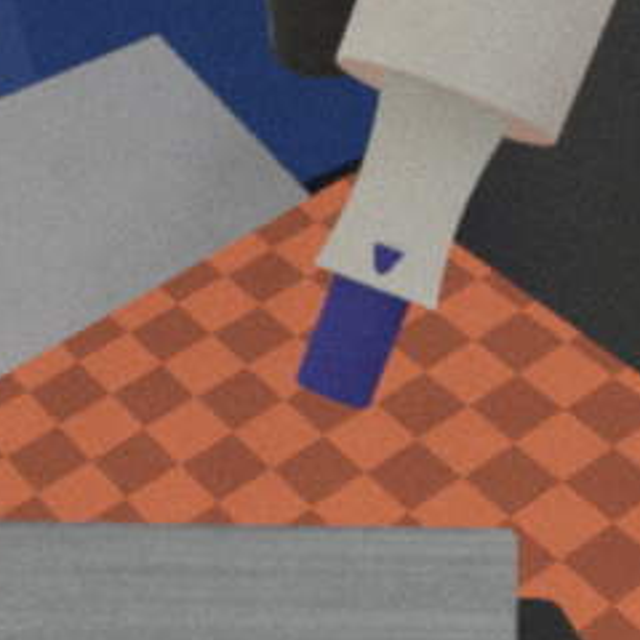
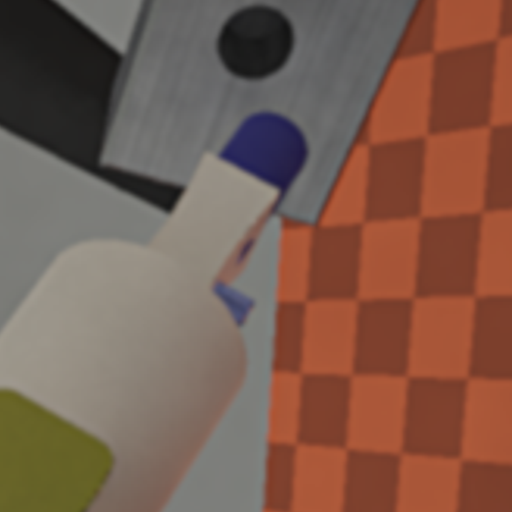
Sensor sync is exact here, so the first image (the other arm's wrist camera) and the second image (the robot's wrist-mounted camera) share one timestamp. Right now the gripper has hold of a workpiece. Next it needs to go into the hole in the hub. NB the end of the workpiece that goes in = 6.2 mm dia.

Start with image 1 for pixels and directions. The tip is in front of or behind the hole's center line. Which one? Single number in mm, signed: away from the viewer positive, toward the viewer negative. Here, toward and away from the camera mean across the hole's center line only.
2.7
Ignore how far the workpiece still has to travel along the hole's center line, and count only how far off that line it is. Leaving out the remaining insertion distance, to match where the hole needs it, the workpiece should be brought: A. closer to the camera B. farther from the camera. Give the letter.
A
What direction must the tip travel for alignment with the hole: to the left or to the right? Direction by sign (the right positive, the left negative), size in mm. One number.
-2.5
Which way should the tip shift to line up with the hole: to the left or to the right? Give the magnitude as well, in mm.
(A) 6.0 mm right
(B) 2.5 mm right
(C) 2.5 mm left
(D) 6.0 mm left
C
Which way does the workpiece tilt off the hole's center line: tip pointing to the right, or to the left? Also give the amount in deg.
left, 20 degrees
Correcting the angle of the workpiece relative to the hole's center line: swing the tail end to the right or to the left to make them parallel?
left
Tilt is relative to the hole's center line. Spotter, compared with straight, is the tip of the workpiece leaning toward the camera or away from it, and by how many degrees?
Away from the camera, 19°
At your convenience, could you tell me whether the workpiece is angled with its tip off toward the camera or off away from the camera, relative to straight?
Away
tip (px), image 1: x=331, y=395
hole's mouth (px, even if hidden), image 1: x=296, y=539
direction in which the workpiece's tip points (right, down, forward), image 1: [-0.34, 0.89, 0.31]
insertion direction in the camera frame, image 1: [-0.02, 1.00, -0.03]
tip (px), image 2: x=274, y=143
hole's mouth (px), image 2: x=255, y=43
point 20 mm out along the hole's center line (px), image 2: x=253, y=155
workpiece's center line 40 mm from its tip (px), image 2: x=26, y=499
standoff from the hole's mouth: 11.6 mm
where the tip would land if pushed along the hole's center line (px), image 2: x=273, y=80
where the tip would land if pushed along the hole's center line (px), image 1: x=328, y=543
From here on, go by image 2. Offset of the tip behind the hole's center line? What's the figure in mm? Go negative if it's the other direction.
3.3
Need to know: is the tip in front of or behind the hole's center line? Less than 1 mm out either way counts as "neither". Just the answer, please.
behind
